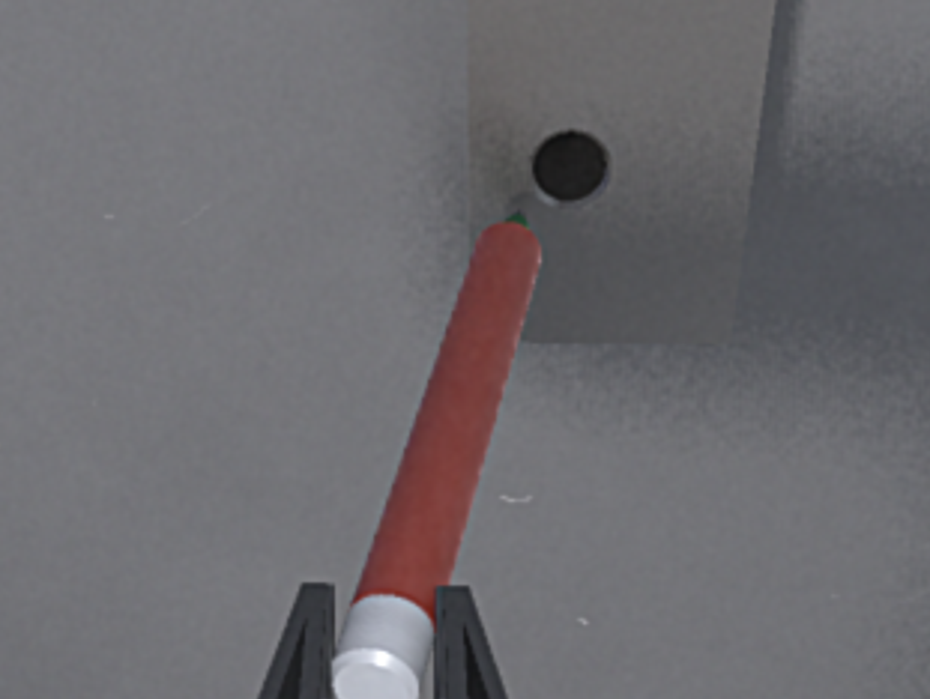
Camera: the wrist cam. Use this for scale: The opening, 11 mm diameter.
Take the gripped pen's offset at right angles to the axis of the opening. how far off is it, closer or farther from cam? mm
farther, 6.0 mm

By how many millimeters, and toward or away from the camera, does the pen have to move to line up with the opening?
6.0 mm toward the camera.

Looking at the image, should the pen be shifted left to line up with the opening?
No

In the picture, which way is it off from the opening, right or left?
left

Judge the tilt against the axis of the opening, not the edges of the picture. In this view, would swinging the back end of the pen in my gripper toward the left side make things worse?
Yes

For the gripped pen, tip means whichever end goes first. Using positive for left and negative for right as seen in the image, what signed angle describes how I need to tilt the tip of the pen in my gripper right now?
8°
